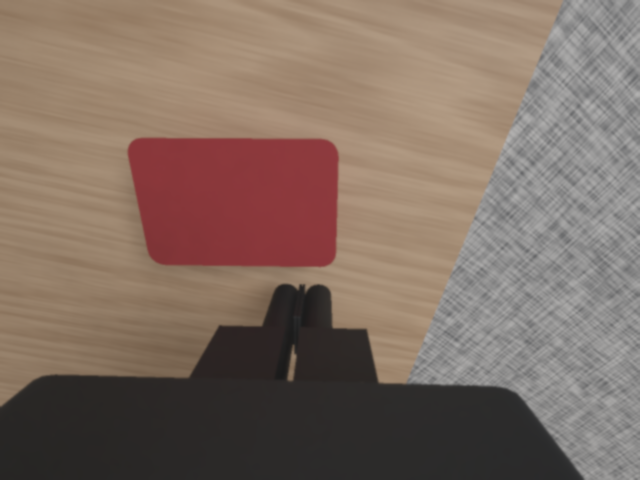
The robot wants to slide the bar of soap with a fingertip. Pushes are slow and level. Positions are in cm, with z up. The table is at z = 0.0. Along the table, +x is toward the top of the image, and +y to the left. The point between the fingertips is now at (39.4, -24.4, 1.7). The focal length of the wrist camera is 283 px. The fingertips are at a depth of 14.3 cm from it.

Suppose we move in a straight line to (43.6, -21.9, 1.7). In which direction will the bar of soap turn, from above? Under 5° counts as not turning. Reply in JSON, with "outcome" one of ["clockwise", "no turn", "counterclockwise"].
{"outcome": "no turn"}

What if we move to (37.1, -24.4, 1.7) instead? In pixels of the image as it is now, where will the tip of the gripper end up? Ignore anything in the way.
(303, 338)

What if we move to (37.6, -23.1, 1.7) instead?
(279, 328)

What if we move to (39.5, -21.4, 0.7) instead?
(249, 288)
